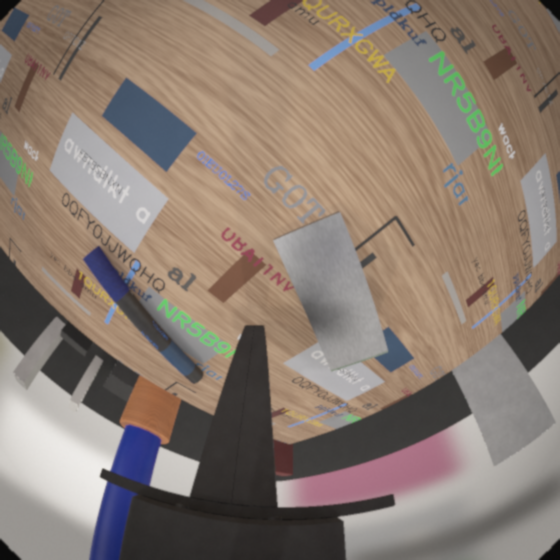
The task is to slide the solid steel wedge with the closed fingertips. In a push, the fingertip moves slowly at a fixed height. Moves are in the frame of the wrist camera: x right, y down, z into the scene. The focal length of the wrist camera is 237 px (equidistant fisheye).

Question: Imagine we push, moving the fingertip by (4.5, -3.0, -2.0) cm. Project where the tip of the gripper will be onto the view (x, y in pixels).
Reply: (326, 286)

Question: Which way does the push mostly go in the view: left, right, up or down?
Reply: right

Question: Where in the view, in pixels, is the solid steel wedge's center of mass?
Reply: (341, 309)

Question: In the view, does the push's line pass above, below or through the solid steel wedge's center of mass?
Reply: Above it

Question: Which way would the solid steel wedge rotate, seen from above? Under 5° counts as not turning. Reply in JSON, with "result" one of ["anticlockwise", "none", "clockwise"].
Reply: {"result": "clockwise"}
